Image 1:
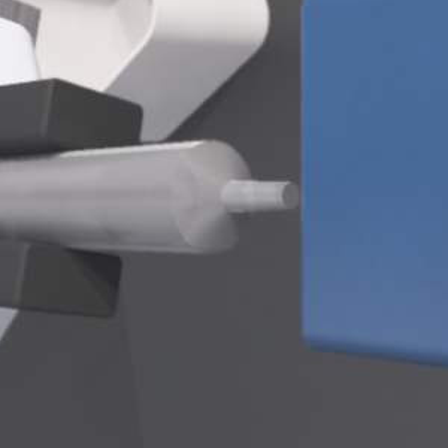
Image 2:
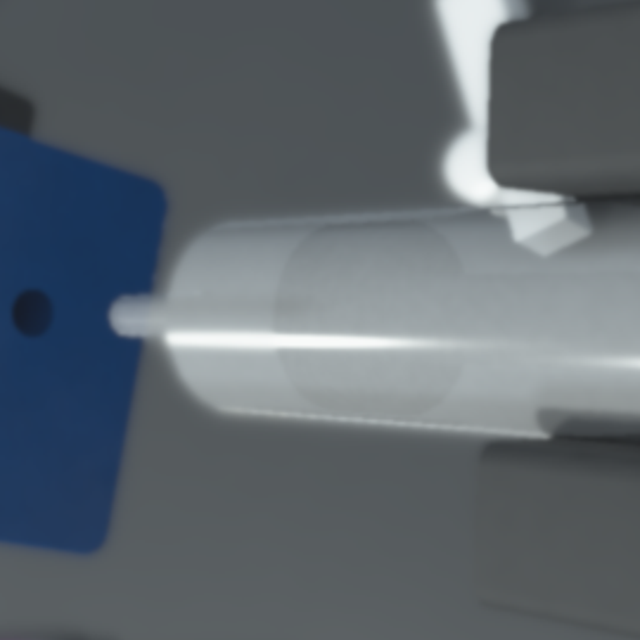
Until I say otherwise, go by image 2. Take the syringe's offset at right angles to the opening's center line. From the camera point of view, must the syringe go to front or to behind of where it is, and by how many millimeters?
To front, 1 mm

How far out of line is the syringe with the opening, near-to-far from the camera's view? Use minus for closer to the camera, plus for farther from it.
+1 mm

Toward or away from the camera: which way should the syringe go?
Toward the camera

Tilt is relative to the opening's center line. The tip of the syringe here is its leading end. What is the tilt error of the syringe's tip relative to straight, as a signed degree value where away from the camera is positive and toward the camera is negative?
-5°

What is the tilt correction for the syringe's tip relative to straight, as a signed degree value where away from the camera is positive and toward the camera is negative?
+5°
